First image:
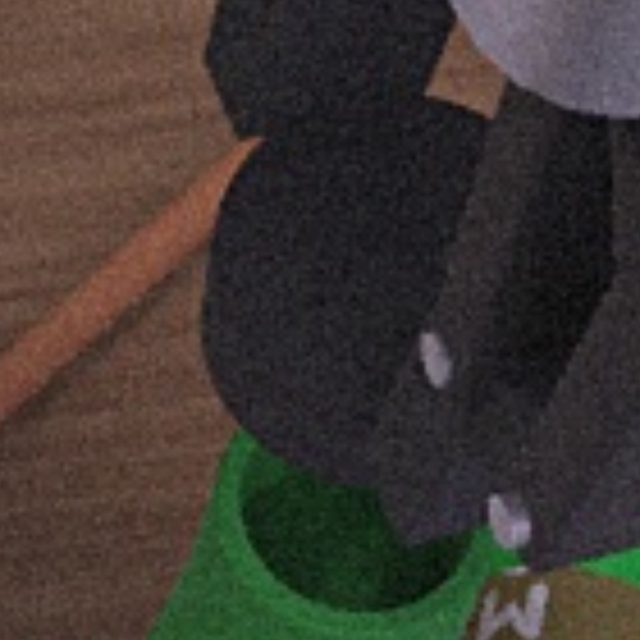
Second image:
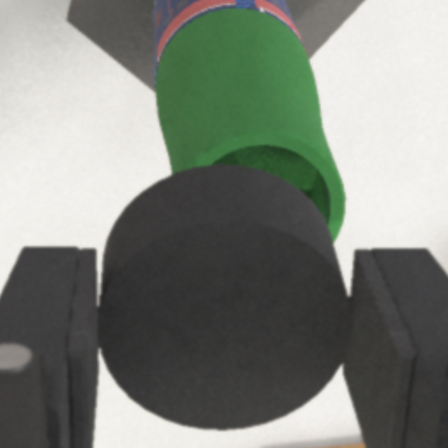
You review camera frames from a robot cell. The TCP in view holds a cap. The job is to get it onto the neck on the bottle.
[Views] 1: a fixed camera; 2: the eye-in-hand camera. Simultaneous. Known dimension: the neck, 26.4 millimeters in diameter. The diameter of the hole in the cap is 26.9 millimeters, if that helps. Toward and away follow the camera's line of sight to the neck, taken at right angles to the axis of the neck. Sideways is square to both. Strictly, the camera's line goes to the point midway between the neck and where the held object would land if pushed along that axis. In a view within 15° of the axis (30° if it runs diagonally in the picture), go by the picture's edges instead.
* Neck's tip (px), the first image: [358, 504]
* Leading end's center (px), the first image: [377, 328]
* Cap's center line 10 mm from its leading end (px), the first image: [389, 278]
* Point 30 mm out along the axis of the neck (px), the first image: [410, 356]
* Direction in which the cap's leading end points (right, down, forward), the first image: [0.05, 0.34, 0.94]
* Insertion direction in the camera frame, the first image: [0.00, 0.35, 0.94]
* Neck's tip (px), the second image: [259, 211]
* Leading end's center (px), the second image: [218, 268]
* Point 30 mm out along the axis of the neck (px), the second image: [281, 314]
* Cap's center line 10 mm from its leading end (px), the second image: [222, 310]
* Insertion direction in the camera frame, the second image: [-0.01, -0.48, 0.88]
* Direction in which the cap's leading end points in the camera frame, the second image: [0.00, -0.53, 0.85]
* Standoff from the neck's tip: 20.4 mm
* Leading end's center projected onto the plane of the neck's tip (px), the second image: [210, 203]
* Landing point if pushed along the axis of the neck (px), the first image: [343, 430]

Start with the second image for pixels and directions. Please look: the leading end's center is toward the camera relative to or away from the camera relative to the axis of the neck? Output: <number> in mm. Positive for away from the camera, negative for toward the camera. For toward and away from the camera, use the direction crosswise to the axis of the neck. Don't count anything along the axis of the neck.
-2.7

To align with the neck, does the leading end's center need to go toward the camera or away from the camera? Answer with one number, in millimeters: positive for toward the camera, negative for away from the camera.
-2.7

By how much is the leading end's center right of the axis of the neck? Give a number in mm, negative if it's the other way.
-7.1

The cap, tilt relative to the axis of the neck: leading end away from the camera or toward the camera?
Toward

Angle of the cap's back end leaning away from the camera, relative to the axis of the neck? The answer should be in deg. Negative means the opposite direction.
3

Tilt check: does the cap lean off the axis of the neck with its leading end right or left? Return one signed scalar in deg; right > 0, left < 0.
1

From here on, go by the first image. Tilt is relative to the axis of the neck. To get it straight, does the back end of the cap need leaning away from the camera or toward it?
Away from the camera

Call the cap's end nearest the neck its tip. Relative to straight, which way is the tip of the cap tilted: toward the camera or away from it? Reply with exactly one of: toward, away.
away
